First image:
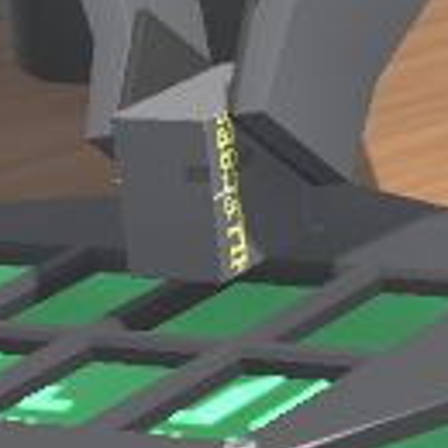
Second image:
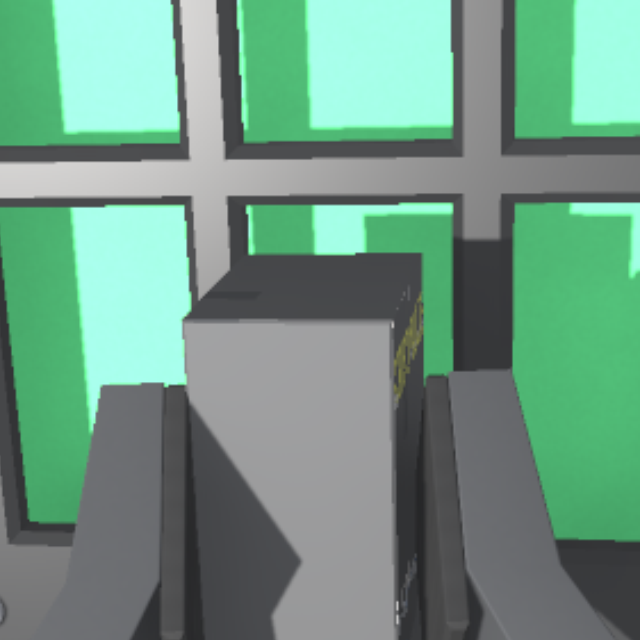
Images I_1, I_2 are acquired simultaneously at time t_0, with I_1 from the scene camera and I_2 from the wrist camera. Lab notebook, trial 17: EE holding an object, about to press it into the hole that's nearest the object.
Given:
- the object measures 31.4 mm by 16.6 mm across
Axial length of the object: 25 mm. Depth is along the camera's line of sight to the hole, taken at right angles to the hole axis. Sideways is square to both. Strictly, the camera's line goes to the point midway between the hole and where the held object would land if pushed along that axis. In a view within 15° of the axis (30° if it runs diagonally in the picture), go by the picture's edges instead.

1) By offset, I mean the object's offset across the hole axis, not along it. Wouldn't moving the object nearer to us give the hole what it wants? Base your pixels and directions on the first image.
Yes
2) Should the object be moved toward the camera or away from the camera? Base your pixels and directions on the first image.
toward the camera
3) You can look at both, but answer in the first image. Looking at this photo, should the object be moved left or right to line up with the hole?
It should be moved left.
